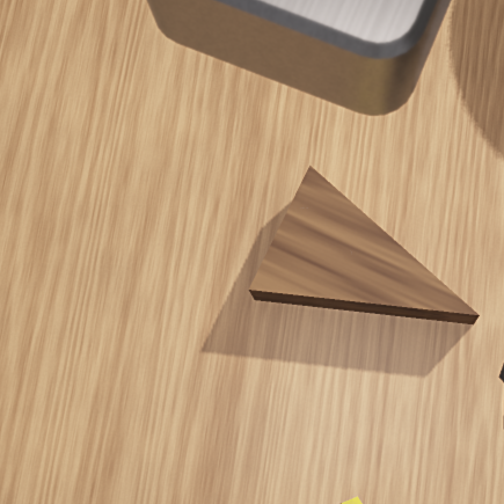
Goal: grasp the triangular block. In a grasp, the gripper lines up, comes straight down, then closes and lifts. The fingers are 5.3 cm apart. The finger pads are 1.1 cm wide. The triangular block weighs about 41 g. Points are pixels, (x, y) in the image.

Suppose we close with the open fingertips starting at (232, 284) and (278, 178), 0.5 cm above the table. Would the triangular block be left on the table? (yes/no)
yes
